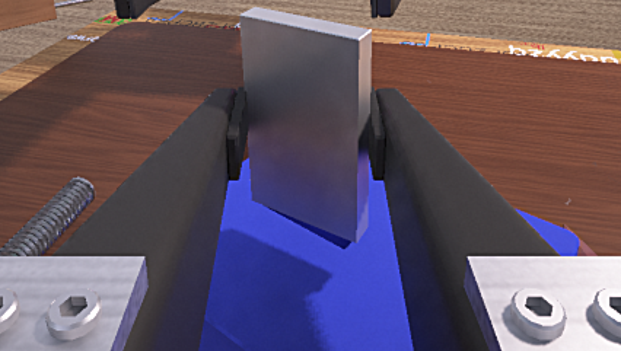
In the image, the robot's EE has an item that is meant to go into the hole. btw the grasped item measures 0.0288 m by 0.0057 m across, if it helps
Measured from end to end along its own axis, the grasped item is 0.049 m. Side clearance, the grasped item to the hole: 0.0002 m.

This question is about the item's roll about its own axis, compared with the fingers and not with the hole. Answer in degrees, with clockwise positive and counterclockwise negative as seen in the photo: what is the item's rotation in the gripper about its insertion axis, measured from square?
+31.2°
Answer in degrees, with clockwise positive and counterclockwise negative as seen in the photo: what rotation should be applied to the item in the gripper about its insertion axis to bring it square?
-31.2°
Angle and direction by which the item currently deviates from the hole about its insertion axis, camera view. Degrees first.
7.0° counterclockwise
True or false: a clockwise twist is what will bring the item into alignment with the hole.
True
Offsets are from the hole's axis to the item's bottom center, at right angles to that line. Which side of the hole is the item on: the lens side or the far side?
the lens side
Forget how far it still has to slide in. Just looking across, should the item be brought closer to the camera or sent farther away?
farther away
